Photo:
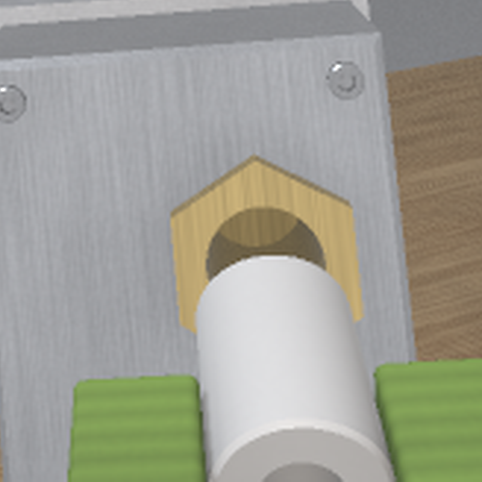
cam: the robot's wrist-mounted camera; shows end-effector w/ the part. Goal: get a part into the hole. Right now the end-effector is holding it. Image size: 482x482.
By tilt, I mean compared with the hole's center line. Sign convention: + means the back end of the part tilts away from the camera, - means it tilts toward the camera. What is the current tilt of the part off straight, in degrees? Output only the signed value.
+19
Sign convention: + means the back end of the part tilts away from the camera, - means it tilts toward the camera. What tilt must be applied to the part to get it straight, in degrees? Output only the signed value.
-19
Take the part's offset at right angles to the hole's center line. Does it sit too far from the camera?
No.
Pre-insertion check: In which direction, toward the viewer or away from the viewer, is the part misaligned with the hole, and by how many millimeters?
Toward the viewer, 10.3 mm
